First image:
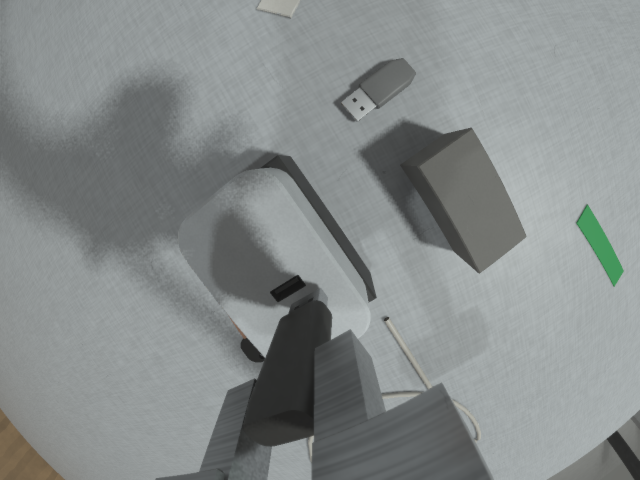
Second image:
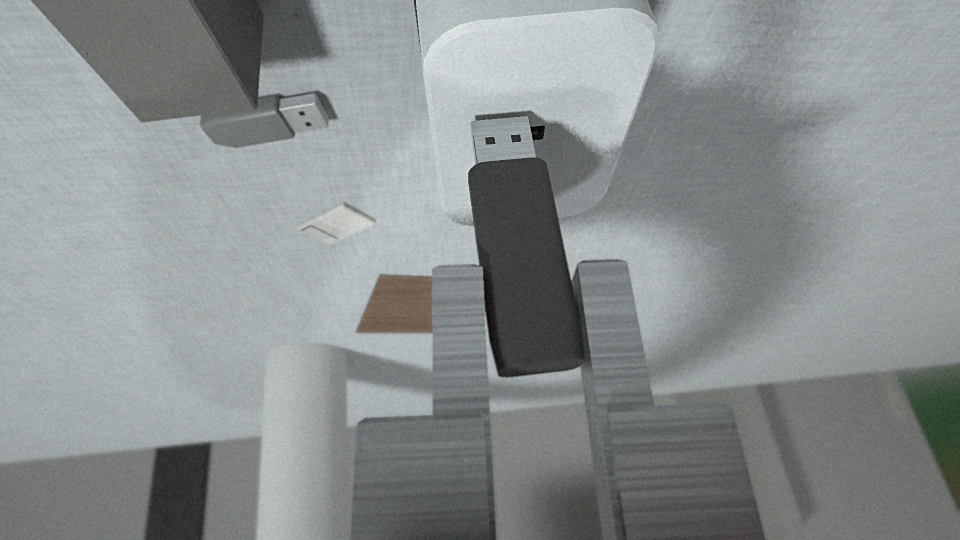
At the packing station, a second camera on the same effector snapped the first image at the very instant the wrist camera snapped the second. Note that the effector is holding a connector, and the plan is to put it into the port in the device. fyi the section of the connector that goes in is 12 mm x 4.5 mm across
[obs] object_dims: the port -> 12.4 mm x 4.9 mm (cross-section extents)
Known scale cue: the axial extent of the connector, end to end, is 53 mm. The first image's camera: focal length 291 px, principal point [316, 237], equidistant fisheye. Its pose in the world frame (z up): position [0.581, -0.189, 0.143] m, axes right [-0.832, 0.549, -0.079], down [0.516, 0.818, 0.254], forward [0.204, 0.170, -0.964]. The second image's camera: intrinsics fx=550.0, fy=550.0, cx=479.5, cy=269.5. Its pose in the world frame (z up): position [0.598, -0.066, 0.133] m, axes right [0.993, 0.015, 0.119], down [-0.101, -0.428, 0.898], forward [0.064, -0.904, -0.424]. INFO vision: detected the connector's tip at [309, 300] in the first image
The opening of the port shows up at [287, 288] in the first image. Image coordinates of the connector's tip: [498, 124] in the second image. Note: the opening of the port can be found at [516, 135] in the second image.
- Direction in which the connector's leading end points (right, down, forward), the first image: [0.08, -0.25, 0.96]
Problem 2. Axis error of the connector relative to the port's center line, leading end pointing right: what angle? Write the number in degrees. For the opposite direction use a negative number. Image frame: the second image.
0
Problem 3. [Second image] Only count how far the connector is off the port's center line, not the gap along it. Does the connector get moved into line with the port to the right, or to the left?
right
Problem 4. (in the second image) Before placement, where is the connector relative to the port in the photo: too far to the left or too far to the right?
It's too far to the left.
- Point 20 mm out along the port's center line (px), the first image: [275, 319]
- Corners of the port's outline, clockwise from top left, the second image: [489, 130], [545, 125], [543, 139], [489, 144]
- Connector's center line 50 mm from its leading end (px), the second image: [537, 354]
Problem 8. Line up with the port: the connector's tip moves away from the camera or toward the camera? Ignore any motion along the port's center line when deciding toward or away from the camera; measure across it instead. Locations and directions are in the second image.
Away
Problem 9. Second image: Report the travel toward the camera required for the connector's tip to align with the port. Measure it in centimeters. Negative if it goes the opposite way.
-0.74
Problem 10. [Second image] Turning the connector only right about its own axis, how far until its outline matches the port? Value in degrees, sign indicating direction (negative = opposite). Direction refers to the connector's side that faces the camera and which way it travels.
-1
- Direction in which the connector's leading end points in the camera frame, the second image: [-0.12, -0.90, 0.42]
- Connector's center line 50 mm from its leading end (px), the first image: [282, 420]
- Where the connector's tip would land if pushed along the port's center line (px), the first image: [310, 297]
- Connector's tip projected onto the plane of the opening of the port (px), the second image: [497, 116]
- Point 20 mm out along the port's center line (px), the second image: [531, 211]
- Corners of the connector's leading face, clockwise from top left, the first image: [290, 303], [320, 287], [328, 297], [298, 314]
